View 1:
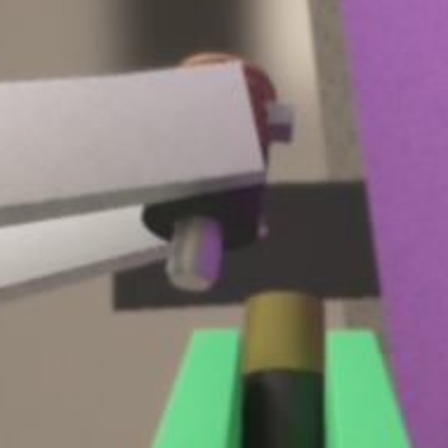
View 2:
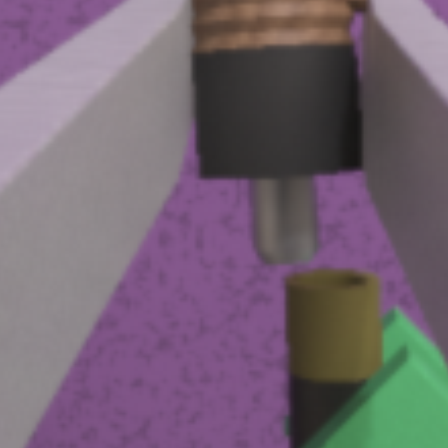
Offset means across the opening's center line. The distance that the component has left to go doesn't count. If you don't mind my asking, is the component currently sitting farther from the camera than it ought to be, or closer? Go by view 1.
farther

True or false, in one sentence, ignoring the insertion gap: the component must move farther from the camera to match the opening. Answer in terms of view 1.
False, it must not move farther from the camera.

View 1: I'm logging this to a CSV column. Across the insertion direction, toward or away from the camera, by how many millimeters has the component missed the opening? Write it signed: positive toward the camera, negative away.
-6

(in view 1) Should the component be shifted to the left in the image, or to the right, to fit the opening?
It should be shifted to the right.

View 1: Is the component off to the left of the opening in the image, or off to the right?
It's off to the left.

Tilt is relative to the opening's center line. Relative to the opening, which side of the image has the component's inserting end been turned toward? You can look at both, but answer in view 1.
Left
